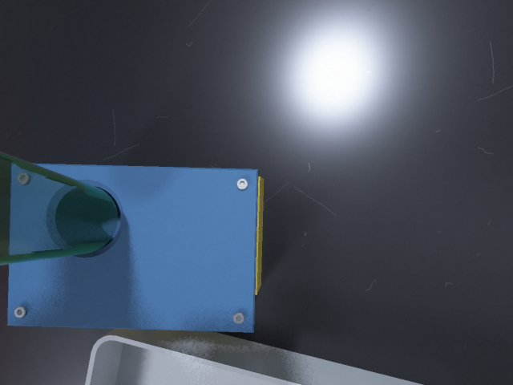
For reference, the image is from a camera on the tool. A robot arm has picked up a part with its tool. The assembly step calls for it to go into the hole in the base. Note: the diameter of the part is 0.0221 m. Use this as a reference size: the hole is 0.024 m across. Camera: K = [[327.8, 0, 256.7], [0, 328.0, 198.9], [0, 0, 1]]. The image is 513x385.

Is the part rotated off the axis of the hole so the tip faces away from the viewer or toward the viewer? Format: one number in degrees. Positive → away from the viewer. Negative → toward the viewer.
7
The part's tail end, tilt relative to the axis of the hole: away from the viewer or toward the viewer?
Toward
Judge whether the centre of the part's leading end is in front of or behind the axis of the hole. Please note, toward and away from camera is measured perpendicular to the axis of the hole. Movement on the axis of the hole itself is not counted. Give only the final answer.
In front
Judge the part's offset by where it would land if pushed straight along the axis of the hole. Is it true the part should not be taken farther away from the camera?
No
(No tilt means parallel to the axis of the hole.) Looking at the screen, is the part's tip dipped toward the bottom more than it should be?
Yes
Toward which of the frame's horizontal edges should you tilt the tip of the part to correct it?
Toward the top edge
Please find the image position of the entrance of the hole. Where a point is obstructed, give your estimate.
(85, 218)
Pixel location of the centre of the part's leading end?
(83, 219)
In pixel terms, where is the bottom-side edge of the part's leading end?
(85, 250)
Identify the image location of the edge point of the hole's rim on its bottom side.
(88, 251)
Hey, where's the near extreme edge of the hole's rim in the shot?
(118, 214)
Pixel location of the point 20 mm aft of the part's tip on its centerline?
(50, 215)
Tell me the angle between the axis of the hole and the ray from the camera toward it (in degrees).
28
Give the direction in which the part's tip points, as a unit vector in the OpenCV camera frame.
[-0.10, 0.11, 0.99]
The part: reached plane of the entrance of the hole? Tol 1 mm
No
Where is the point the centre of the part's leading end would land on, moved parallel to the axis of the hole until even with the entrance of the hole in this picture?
(100, 217)
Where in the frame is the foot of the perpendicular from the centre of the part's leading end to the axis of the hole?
(66, 220)
